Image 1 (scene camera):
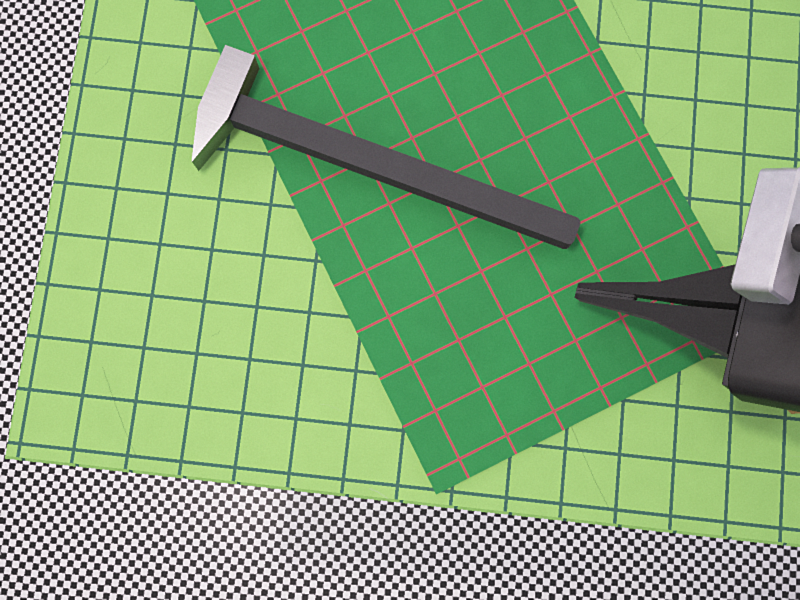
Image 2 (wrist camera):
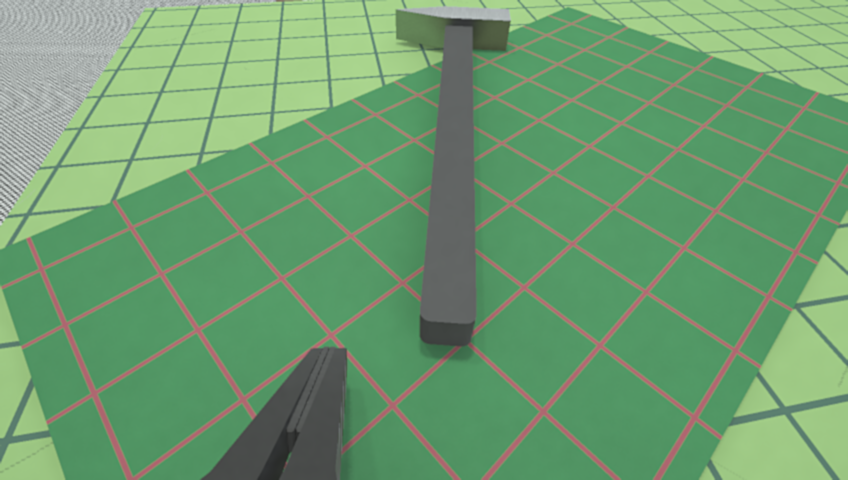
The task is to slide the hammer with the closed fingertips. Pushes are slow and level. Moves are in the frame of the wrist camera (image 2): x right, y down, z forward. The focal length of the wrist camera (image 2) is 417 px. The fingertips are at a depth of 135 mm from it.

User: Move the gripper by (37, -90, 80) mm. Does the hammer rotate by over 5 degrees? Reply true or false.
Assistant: false

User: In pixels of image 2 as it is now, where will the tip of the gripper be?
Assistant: (437, 138)

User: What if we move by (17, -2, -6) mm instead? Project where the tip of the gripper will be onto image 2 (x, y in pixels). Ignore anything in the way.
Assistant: (379, 353)

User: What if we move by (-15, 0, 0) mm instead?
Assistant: (283, 354)

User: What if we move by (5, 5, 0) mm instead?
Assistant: (347, 369)

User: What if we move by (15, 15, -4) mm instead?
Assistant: (374, 405)
